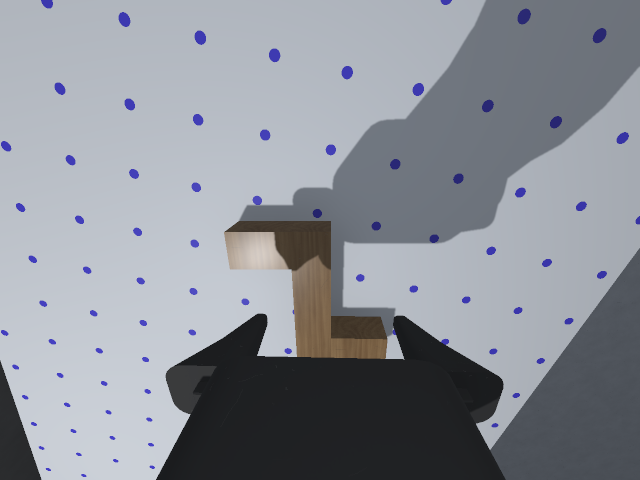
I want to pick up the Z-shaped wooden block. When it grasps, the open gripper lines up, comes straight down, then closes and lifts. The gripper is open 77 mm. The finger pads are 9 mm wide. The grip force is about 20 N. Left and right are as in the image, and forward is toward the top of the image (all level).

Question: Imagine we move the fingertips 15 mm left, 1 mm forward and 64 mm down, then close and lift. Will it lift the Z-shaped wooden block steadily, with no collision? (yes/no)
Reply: yes
